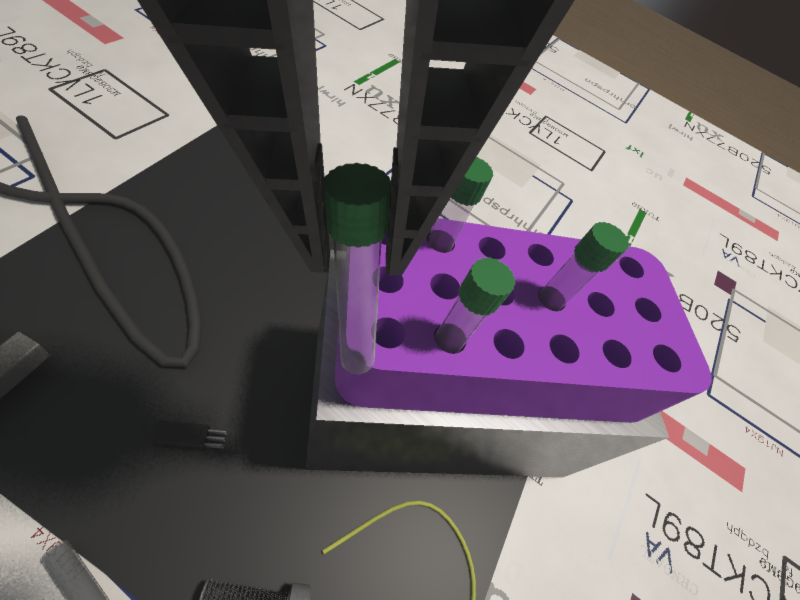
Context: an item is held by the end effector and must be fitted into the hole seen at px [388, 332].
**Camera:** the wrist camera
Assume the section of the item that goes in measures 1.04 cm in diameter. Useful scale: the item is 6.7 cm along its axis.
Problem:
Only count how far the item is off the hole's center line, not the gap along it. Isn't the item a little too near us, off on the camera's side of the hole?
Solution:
Yes
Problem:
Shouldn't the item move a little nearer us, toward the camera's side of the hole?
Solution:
No
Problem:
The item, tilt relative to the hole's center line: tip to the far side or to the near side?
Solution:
Near side
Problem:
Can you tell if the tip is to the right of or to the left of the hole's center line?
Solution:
Left
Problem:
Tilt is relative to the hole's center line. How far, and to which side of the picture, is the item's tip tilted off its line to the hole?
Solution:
9.6° to the right
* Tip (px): [357, 360]
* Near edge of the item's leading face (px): [352, 373]
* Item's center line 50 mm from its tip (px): [357, 246]
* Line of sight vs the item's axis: 29.9 degrees
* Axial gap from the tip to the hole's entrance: 3.2 mm
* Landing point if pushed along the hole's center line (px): [356, 365]
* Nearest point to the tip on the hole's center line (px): [390, 328]
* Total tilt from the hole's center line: 9.8 degrees
